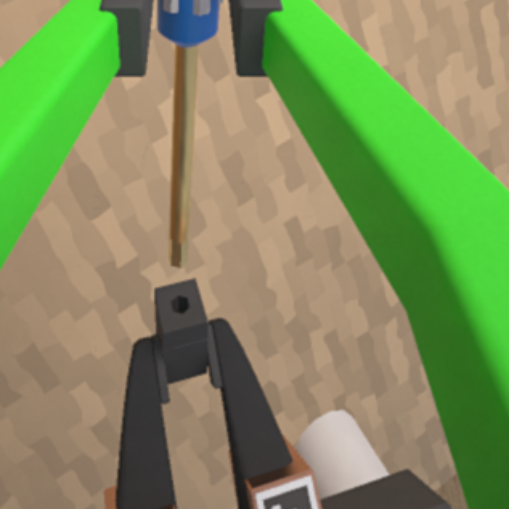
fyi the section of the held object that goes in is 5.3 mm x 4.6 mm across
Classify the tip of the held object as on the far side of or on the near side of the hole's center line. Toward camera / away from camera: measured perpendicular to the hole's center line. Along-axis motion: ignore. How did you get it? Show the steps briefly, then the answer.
Tip at (177, 260), hole at (180, 304)
Gap along the axis ≈ 15.2 mm
Pushed straight in, it lands at (178, 296)
Its miss has a component of 8.2 px to the far side
Scale that way ≈ 3.48 px/mm
Offset = 8.2 / 3.48 = 2.4 mm
Answer: far side

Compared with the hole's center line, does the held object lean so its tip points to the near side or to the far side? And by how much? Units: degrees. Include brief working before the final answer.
Tip at (177, 260)
50 mm back along its center line: (183, 114)
If it were straight, that would be at (175, 117)
The difference has a component of 3.2 px to the far side
At about 2.98 px/mm, that's 3.2 / 2.98 = 1.1 mm
Its tail end leans asin(1.1 / 50) = 1° that way, so its tip points to the near side
Answer: near side, 1 degree

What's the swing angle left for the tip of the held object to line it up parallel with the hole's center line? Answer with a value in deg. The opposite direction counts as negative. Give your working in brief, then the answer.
Tip at (177, 260)
50 mm back along its center line: (183, 114)
If it were straight, that would be at (175, 117)
The difference has a component of 8.2 px right
At about 4.32 px/mm, that's 8.2 / 4.32 = 1.9 mm
Its tail end leans asin(1.9 / 50) = 2° that way, so its tip points left
Answer: -2

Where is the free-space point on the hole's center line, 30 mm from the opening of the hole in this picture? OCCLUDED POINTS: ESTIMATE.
(179, 230)

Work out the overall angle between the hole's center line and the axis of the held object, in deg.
2 degrees
